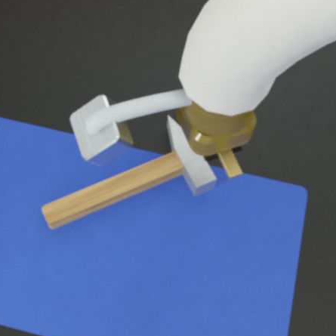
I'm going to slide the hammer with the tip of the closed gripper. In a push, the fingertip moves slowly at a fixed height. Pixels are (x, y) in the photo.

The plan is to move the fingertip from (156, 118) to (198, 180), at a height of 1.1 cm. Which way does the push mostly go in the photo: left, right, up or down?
down

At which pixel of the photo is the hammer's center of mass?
(182, 162)

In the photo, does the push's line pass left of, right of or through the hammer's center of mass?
Through it

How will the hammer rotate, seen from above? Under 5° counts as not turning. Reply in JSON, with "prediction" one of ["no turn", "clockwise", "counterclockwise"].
{"prediction": "no turn"}
